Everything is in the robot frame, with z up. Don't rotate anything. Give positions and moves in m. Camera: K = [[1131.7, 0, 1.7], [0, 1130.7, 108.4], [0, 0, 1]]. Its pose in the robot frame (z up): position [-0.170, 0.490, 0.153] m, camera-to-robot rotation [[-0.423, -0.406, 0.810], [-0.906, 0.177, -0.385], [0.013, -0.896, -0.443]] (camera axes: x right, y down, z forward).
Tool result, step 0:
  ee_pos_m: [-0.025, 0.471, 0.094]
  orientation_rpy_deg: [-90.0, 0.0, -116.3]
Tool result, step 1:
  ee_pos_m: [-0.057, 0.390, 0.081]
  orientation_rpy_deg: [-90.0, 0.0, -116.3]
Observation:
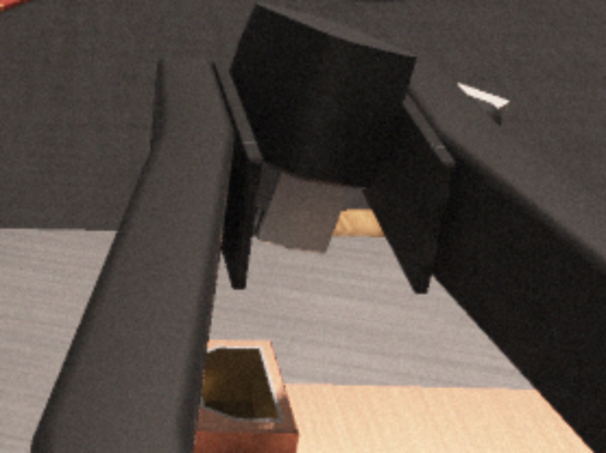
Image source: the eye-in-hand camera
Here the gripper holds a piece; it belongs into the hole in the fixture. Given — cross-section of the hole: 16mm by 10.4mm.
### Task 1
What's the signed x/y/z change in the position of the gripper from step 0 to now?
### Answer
[-0.032, -0.081, -0.013]
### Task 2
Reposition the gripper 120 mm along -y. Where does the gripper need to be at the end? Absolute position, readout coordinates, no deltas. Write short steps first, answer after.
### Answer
Now at [-0.057, 0.390, 0.081]
Move by [0.000, -0.120, 0.000]
x: -0.057 + 0.000 = -0.057
y: 0.390 - 0.120 = 0.270
z: 0.081 + 0.000 = 0.081
So: [-0.057, 0.270, 0.081]
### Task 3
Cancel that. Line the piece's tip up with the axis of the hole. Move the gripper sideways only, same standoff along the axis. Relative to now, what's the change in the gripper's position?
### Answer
[-0.001, 0.002, 0.000]
